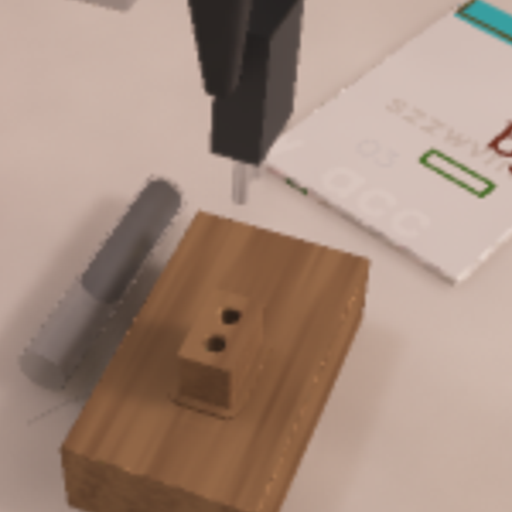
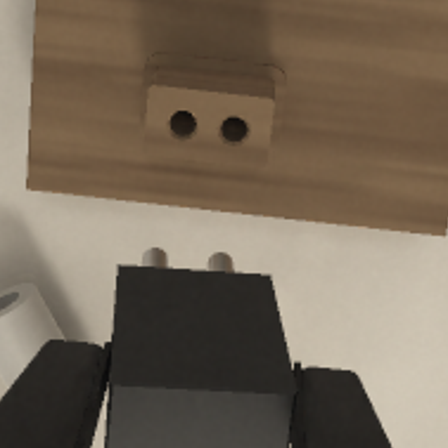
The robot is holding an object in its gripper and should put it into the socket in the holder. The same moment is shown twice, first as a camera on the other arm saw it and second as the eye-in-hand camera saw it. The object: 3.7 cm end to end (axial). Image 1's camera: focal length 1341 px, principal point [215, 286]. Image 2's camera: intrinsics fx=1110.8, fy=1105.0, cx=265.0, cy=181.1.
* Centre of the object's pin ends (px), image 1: [247, 186]
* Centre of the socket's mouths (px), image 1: [221, 328]
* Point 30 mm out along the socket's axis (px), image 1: [223, 223]
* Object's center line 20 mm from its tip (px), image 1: [255, 92]
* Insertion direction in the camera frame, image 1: [-0.01, 0.67, 0.74]
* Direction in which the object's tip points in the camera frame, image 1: [-0.05, 0.74, 0.68]
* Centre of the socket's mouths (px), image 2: [208, 127]
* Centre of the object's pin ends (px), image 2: [187, 261]
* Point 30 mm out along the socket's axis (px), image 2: [196, 195]
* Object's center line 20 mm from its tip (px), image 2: [193, 341]
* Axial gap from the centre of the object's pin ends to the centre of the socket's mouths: 41.1 mm
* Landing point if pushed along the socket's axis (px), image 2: [205, 154]
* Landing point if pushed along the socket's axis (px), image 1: [242, 334]
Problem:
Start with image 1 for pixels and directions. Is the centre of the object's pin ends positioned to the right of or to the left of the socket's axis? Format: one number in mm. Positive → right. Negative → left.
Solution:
+4.2
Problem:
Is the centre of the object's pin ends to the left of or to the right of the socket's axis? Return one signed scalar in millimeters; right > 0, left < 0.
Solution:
+4.2
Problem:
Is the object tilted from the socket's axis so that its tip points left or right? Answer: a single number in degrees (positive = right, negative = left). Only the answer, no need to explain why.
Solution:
-2
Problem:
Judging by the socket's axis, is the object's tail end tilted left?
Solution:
No
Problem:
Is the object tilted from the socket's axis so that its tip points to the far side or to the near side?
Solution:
Near side
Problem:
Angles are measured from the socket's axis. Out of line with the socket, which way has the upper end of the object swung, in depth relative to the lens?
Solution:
Away from the lens
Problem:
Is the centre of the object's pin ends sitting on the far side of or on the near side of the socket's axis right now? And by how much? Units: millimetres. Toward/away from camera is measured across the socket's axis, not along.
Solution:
Near side, 1.5 mm
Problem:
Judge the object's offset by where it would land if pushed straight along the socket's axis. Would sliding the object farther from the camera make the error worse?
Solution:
No
